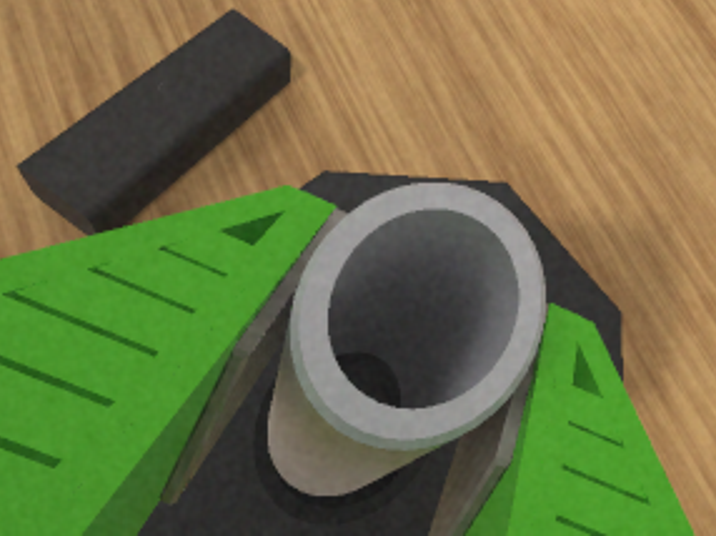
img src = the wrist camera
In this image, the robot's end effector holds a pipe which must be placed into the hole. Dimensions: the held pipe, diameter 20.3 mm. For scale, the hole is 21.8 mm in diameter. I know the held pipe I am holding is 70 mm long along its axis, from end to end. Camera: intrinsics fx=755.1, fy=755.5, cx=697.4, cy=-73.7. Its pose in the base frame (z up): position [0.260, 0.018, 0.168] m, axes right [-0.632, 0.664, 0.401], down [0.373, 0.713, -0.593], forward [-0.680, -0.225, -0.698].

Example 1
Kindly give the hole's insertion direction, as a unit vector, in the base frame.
[0.00, 0.00, -1.00]
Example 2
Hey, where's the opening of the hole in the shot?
(353, 415)
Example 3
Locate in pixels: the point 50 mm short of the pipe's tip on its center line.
(394, 346)
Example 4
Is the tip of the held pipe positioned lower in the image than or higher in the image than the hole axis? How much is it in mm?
0 mm
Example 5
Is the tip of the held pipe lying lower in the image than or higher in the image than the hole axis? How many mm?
0 mm
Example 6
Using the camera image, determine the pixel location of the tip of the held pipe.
(346, 410)
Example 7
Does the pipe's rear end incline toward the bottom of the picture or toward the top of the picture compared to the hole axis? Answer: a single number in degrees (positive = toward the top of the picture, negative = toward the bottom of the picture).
-1
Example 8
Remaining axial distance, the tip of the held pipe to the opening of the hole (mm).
Unclear from nearly end-on: roughly 0 to 15 mm. A look from the side would help.
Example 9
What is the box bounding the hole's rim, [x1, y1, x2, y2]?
[269, 334, 428, 506]
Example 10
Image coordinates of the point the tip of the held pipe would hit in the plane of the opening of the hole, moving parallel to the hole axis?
(345, 412)
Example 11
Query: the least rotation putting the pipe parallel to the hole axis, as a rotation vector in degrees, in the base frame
[2, 0, 0]
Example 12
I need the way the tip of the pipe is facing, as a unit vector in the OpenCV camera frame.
[-0.42, 0.58, 0.70]
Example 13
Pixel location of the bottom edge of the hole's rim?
(330, 506)
